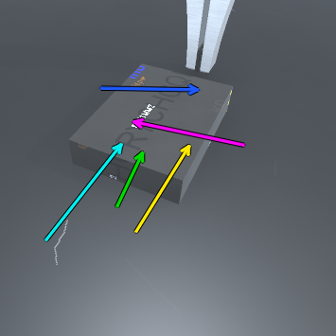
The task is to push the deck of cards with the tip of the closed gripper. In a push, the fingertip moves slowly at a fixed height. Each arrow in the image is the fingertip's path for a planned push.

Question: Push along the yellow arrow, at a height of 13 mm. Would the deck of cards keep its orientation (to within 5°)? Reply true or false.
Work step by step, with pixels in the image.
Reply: The push goes from (136, 231) to (188, 146).
In the image, it goes mostly up.
The center of mass is at (157, 122). Projected to the push's height, it's at (157, 117).
The push's line passes right of the center of mass.
Pushing up, right of the center of mass, turns it counterclockwise.
Answer: false
